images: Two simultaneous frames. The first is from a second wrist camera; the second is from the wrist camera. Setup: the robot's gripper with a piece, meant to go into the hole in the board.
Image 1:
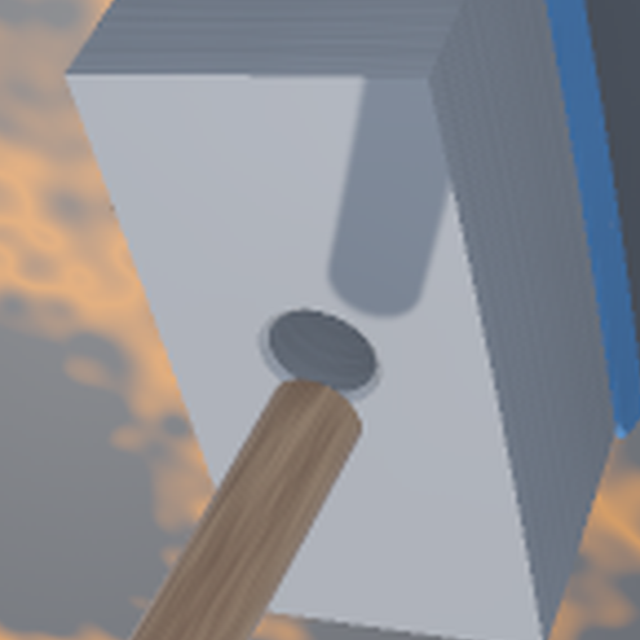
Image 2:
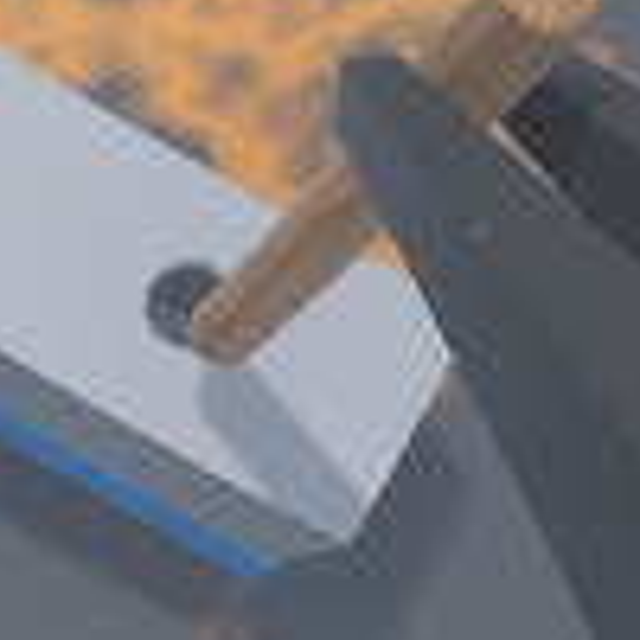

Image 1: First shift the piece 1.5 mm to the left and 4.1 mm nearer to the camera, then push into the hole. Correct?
Not yet. That move goes the wrong way. Swing the piece's tail end 4 deg to the right and 4 deg nearer to the camera, pivoting on its leading end. Move the piece 1.5 mm to the left and 4.1 mm further from the camera. Then push it straight in.
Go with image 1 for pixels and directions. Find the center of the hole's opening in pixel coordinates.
(319, 357)
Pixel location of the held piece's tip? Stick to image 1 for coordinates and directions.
(319, 409)
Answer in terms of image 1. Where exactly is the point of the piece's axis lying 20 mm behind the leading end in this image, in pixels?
(192, 635)
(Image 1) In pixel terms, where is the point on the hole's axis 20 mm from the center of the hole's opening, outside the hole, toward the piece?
(222, 564)
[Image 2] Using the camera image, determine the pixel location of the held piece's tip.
(222, 333)
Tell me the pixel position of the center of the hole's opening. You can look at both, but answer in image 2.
(192, 305)
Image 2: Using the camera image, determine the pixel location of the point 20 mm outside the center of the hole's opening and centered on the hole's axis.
(250, 257)
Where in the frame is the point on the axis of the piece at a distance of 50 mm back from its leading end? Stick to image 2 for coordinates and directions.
(435, 115)
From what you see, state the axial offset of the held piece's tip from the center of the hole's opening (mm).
7.8 mm
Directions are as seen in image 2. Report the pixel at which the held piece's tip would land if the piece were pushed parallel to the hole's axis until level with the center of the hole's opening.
(200, 348)
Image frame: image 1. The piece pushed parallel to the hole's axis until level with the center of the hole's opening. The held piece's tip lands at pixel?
(354, 331)
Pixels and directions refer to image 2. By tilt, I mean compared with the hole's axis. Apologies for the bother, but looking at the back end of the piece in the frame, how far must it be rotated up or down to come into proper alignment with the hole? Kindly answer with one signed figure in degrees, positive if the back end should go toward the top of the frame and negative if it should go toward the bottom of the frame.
-5°
